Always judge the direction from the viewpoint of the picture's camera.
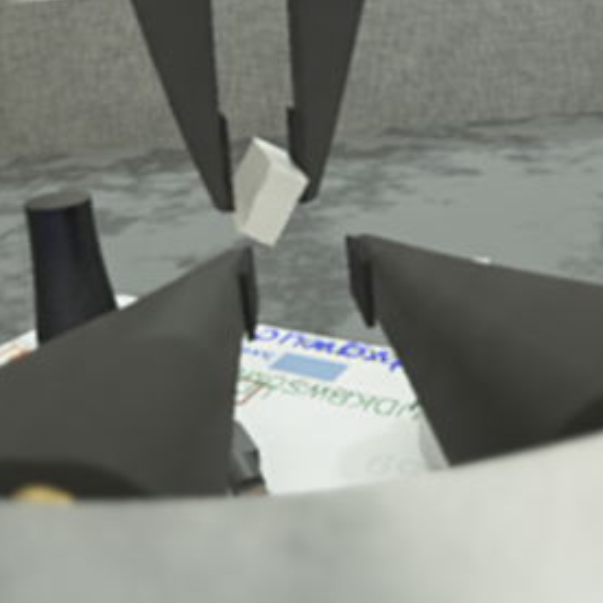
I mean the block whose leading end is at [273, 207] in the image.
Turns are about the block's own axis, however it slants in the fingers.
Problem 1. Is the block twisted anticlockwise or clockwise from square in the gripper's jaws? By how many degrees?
clockwise, 32 deg
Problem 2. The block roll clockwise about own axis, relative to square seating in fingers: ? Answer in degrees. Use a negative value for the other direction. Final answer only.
32
